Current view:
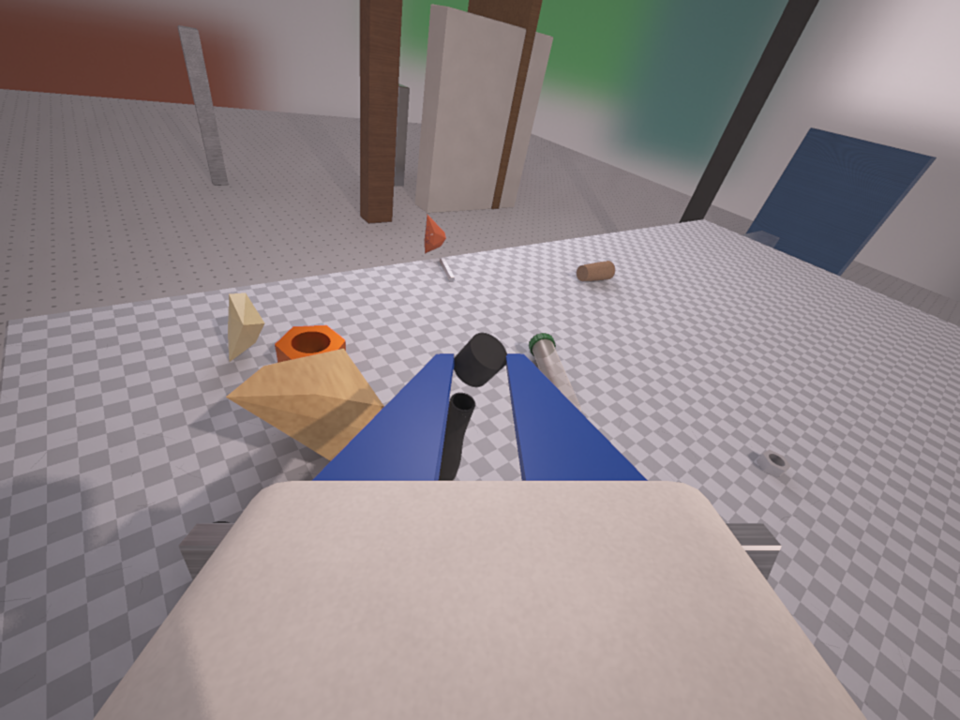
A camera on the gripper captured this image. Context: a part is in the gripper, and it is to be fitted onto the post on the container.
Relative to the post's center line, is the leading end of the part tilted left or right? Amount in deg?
Left, 18°
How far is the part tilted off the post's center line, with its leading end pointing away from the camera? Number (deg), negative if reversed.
+7
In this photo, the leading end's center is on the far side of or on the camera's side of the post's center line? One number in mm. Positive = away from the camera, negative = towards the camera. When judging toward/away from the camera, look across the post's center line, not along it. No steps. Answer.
+6.7
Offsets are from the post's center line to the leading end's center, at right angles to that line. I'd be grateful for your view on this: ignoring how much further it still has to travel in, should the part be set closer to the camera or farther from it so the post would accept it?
closer
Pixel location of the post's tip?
(463, 401)
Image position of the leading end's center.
(470, 369)
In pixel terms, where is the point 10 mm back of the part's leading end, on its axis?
(483, 356)
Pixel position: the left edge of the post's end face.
(450, 397)
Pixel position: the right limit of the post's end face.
(475, 406)
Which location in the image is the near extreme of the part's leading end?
(464, 384)
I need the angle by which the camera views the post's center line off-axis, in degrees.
44°
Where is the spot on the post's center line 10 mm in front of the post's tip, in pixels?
(469, 385)
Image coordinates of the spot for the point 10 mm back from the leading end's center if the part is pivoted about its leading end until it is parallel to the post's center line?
(477, 351)
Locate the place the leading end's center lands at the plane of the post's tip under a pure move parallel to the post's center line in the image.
(463, 389)
